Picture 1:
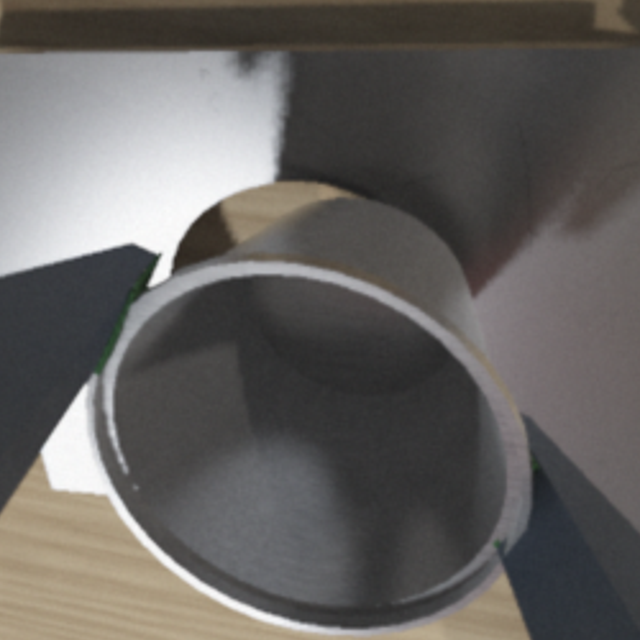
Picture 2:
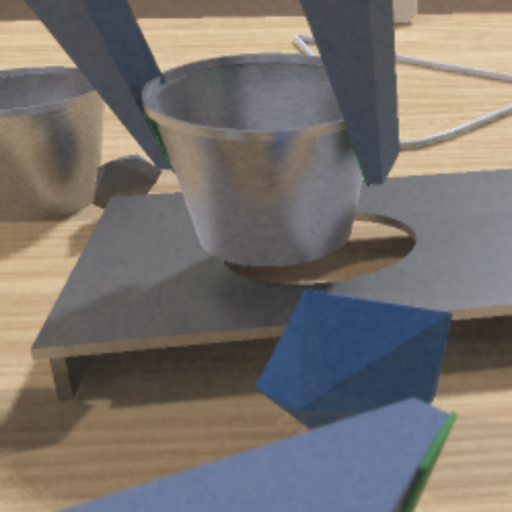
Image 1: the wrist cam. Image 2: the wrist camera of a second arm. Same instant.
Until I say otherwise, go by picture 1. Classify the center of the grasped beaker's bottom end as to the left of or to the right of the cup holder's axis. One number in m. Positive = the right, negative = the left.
+0.007
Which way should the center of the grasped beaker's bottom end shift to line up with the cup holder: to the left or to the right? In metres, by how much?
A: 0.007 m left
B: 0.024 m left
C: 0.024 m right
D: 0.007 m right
A
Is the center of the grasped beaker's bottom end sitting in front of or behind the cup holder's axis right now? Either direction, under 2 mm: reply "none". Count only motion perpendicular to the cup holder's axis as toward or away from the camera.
in front
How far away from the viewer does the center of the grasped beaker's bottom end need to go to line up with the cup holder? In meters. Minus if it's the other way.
+0.009
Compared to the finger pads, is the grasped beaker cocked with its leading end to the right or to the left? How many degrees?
6.6° right
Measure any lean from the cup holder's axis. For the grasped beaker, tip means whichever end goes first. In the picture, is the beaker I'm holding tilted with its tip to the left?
No
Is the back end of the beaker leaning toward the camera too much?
Yes
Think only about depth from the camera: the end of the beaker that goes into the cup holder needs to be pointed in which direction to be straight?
Toward the camera
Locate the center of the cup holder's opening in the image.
[304, 306]
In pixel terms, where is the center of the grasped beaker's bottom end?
[354, 301]
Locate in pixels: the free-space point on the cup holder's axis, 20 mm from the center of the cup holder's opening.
[278, 392]
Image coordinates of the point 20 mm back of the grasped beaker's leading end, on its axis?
[324, 383]
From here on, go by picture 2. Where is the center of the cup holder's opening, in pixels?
[320, 245]
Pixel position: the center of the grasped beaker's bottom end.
[276, 232]
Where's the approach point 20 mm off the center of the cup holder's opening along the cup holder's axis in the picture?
[312, 166]
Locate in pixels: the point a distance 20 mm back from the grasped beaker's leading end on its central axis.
[271, 152]
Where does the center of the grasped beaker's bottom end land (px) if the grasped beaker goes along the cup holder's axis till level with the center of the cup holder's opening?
[279, 258]
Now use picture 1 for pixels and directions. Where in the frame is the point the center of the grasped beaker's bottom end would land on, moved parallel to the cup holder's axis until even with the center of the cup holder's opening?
[360, 276]
